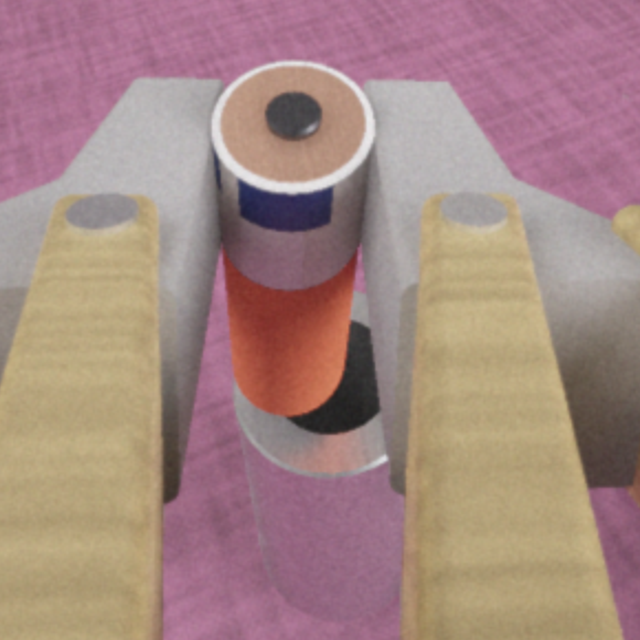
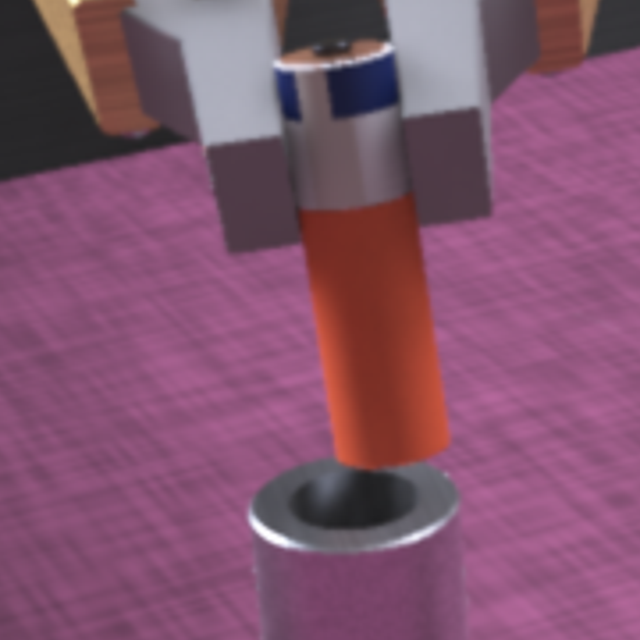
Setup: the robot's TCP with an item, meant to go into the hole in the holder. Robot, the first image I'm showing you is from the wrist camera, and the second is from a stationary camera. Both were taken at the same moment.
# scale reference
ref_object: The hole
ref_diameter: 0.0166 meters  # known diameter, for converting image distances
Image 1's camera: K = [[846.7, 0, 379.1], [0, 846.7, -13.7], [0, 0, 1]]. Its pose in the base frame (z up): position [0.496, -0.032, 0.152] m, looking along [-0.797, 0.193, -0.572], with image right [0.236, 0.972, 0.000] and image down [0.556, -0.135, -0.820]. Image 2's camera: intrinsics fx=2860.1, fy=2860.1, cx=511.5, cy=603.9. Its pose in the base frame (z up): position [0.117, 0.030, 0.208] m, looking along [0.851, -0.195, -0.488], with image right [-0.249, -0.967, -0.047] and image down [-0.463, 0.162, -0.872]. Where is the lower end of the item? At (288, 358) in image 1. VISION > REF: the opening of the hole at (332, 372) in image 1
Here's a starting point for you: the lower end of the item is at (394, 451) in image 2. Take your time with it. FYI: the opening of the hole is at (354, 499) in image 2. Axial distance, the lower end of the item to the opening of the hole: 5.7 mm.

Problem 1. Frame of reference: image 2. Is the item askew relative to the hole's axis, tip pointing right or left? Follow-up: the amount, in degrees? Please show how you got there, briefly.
Tip at (394, 451)
50 mm back along its center line: (332, 52)
If it were straight, that would be at (365, 65)
The difference has a component of 31.1 px left
At about 8.52 px/mm, that's 31.1 / 8.52 = 3.7 mm
Its upper end leans asin(3.7 / 50) = 4° that way, so its tip points right
So: 4° right
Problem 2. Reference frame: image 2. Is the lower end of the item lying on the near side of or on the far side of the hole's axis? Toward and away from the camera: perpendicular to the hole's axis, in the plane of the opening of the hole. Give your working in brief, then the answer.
Image 2: tip at (394, 451), hole at (354, 499)
Image 1: tip at (288, 358), hole at (332, 372)
Let g be the gap along the axis, d the offset away from image 2's camera, and s the offset to the right in image 2
s ≈ 5.4 mm
In image 2 it looks 5.6 mm out along the axis: 0.89 g + 0.45 d = 5.6
In image 1 it looks 2.2 mm out along the axis: 0.51 g - 0.86 d + 0.03 s = 2.2
Solving: g = 5.8 mm, d = 1.0 mm
So: far side
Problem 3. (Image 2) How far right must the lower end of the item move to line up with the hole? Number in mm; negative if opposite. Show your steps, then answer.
Tip at (394, 451), hole at (354, 499)
Gap along the axis ≈ 5.7 mm
Pushed straight in, it lands at (397, 492)
Its miss has a component of 43.3 px right
Scale that way ≈ 7.97 px/mm
Offset = 43.3 / 7.97 = 5.4 mm
So: -5.4
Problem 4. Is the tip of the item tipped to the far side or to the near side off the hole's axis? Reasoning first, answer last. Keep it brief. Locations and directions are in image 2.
If it were straight, the item would be seen about 64° from end-on
It's seen about 73° from end-on
Its upper end leans 73 - 64 = 9° to the far side, so its tip points to the near side
So: near side
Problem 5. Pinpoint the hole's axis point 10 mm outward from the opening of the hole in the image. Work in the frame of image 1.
(329, 328)
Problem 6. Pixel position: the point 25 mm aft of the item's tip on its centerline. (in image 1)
(290, 261)
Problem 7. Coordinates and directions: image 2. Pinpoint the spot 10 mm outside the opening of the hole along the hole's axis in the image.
(348, 427)
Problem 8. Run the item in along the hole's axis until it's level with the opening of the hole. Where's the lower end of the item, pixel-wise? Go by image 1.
(291, 382)
